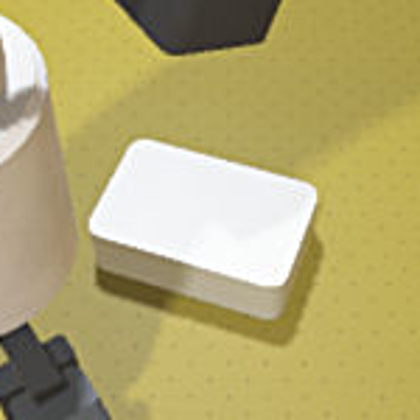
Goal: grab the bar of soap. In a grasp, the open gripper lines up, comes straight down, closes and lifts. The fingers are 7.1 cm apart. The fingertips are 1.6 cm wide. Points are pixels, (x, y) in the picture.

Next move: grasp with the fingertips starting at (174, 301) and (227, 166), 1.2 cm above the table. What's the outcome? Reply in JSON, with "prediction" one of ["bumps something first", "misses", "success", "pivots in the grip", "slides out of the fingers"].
{"prediction": "success"}
